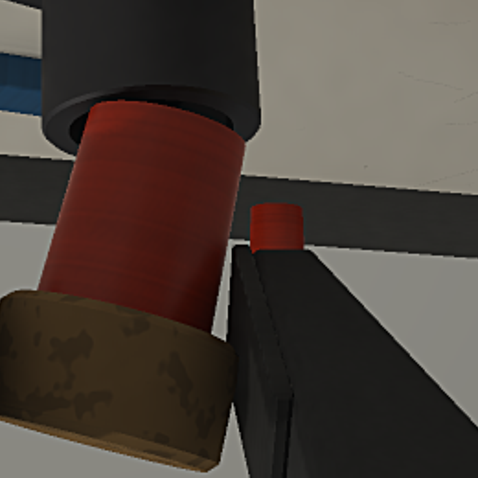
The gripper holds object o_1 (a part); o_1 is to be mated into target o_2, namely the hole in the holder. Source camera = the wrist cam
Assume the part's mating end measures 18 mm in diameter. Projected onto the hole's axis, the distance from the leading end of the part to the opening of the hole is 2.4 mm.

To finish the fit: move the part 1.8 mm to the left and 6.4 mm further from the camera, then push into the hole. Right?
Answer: No. Swing the part's back end 15° to the right and 4° nearer to the camera, pivoting on its tip. Then make that move, and slide it straight in.

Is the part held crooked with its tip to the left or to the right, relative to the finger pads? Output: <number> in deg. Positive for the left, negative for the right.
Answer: -14

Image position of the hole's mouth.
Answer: (150, 130)

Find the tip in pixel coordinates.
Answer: (167, 130)

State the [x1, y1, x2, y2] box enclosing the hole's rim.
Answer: [68, 99, 233, 158]

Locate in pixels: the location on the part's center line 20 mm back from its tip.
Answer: (123, 313)

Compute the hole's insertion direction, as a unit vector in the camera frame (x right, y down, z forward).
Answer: [0.00, -0.93, 0.37]

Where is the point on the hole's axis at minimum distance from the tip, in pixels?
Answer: (151, 151)

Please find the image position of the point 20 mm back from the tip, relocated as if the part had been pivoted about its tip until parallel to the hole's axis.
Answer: (174, 316)

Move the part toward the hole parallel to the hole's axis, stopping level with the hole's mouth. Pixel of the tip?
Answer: (166, 109)

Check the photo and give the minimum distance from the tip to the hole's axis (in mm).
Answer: 6.6

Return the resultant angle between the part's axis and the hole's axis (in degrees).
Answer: 15
